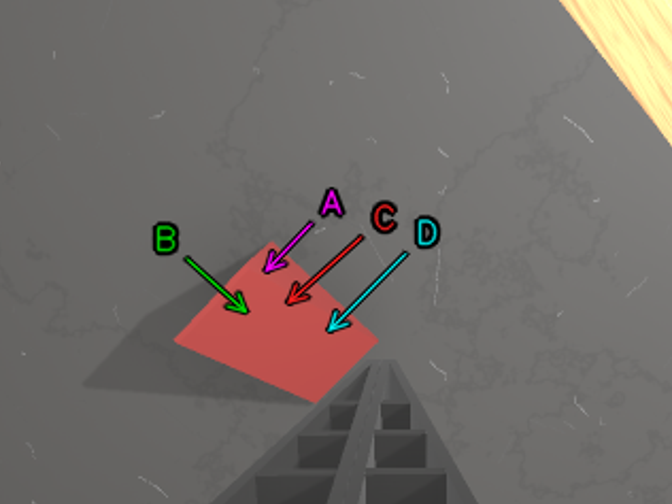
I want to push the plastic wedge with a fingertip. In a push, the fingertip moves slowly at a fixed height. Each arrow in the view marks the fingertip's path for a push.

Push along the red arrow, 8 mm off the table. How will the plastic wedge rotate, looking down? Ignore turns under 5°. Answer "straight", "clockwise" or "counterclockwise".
straight
